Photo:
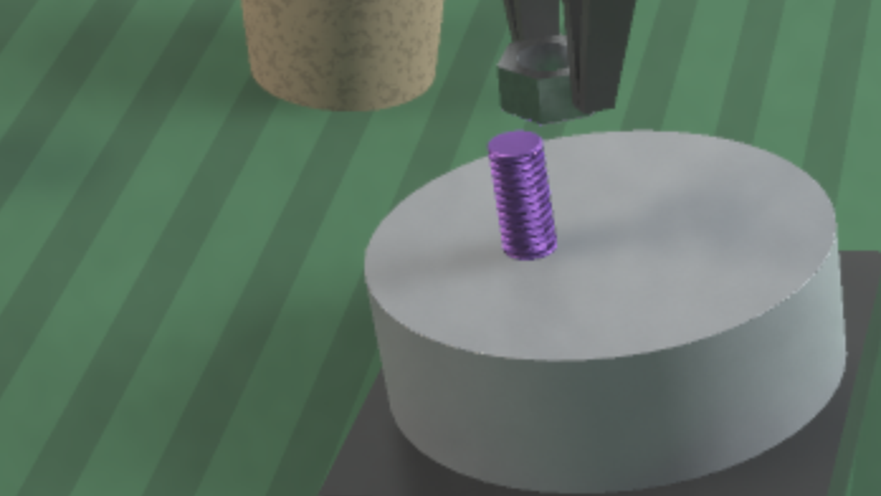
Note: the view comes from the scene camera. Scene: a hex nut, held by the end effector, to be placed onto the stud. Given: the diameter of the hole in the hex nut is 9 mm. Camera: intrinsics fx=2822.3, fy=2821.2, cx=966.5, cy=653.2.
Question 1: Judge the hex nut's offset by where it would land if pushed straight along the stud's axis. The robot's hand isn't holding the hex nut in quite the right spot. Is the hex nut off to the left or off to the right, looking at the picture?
It's off to the right.

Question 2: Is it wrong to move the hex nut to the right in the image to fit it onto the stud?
Yes

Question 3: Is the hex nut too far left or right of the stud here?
right

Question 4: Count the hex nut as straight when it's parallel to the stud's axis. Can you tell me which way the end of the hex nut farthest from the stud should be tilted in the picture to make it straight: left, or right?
Left
